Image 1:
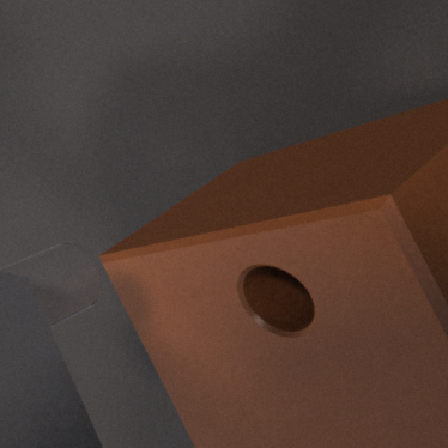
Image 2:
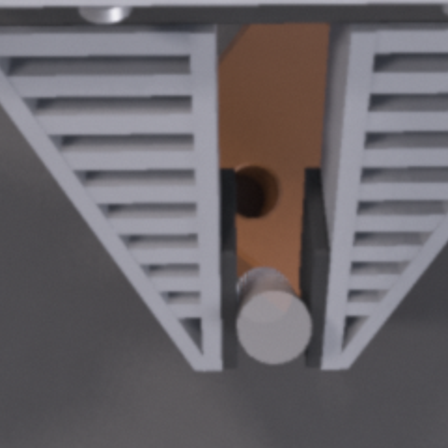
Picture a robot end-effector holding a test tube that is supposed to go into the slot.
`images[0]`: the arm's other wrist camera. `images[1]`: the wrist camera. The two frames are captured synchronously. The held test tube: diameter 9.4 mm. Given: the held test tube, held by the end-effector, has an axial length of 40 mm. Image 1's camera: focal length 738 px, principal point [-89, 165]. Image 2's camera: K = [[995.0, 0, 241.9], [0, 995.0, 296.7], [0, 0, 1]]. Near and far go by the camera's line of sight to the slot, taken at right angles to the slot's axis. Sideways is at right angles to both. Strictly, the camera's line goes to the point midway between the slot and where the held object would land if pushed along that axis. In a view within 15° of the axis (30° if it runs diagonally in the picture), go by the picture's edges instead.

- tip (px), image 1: [77, 274]
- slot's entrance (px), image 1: [275, 300]
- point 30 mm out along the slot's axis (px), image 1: [137, 421]
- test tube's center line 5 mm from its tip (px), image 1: [51, 286]
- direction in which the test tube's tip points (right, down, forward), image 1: [0.81, -0.24, 0.53]
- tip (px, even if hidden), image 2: [263, 294]
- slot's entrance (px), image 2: [253, 191]
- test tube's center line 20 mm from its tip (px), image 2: [268, 308]
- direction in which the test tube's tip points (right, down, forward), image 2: [-0.01, -0.11, 0.99]
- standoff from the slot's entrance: 20 mm
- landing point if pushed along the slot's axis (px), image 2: [247, 291]
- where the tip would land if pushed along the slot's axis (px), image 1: [167, 213]
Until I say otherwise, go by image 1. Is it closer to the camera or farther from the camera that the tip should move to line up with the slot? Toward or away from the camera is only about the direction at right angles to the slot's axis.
closer
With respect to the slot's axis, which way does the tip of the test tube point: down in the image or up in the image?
down
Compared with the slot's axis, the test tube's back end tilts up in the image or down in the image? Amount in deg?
6.5° up
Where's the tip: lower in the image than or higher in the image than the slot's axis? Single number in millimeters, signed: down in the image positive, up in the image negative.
-18
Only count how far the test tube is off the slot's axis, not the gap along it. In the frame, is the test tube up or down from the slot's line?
It's up from the line in the frame.
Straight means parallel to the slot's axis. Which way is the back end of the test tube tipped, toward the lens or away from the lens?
Toward the lens
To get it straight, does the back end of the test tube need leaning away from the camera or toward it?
Away from the camera
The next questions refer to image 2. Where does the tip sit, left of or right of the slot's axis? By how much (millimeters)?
1 mm left
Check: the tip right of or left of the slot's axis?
left
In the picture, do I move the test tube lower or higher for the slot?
Move it higher in the picture.
